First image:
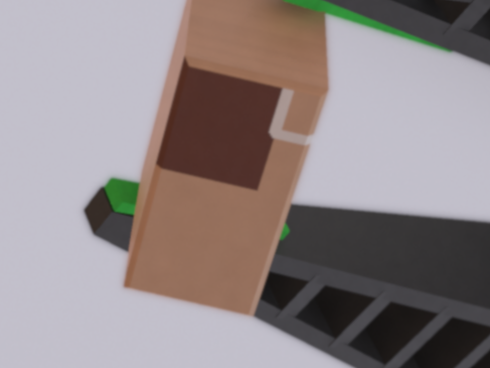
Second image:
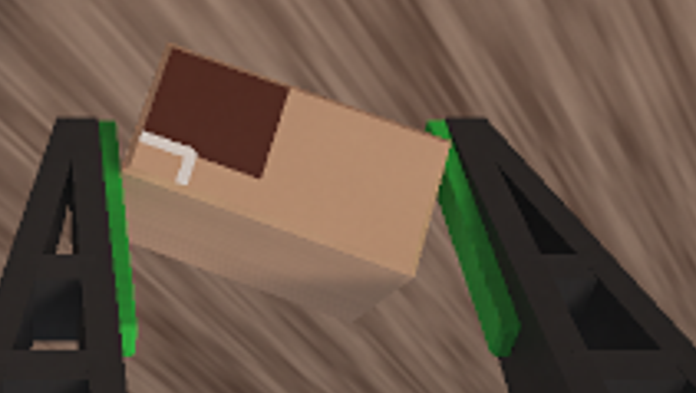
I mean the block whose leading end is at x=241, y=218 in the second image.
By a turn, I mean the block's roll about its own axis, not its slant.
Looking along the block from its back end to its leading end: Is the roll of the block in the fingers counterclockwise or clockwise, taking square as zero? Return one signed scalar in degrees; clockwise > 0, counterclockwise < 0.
20
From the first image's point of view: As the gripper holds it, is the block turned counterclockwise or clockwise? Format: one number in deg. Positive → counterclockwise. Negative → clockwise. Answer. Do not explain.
20
